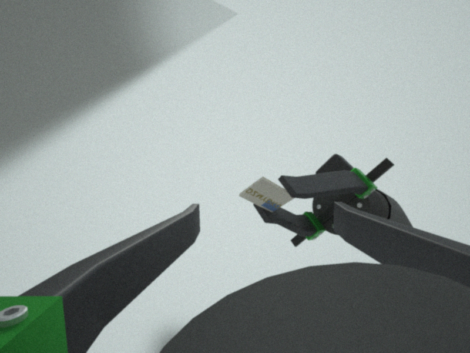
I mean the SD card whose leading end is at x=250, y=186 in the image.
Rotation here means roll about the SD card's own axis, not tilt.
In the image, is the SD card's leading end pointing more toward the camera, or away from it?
Toward

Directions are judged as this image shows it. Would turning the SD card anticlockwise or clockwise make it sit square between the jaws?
Anticlockwise
